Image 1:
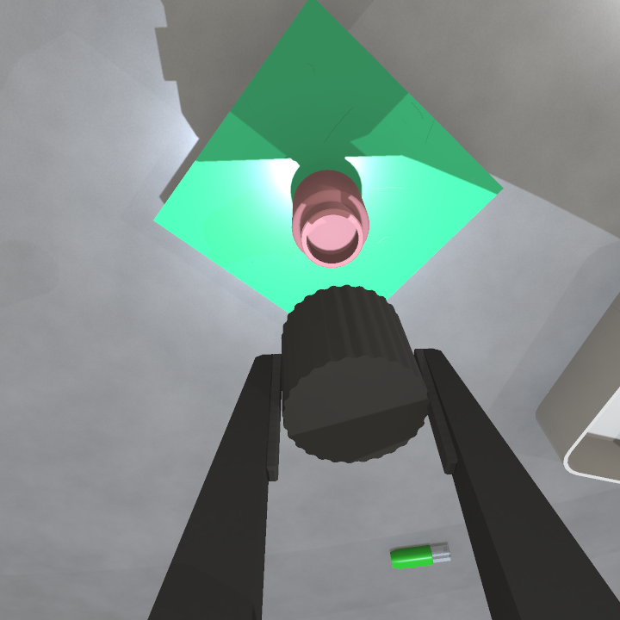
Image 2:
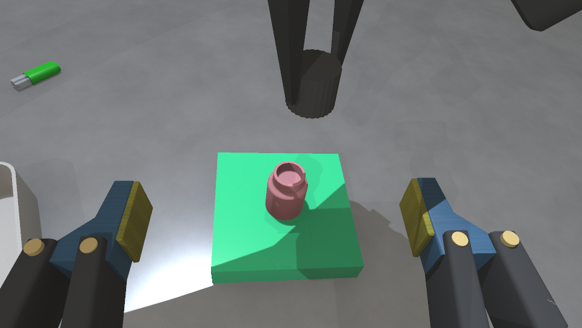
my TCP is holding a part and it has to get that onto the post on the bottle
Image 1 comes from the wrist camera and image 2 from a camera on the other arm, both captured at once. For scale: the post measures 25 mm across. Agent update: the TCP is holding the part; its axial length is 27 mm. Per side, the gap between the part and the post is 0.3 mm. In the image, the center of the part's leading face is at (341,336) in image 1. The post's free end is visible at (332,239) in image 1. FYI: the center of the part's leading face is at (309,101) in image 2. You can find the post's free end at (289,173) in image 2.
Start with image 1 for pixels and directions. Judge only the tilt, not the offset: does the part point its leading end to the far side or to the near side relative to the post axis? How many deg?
Near side, 2 degrees

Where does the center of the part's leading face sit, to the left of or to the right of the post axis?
Left

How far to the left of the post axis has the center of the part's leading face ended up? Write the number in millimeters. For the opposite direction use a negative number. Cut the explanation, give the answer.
1.5

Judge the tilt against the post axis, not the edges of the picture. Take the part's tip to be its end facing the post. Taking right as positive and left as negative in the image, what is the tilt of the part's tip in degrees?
-2°

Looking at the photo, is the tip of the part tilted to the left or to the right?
To the left.

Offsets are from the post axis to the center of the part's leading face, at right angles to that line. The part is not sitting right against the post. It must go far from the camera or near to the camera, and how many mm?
Far from the camera, by 4.3 mm.

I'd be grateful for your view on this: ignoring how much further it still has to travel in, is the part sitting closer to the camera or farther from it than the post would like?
closer
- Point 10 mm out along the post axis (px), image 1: (334,250)
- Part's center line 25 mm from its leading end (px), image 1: (355,408)
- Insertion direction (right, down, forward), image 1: [-0.03, -0.50, 0.86]
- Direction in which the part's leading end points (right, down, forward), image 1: [-0.07, -0.53, 0.85]
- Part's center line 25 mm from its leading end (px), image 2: (314,67)
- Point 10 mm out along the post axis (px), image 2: (291,164)
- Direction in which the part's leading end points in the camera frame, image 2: [-0.07, 0.64, 0.77]
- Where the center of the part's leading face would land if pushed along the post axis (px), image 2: (295,174)
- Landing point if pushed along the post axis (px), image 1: (327,230)
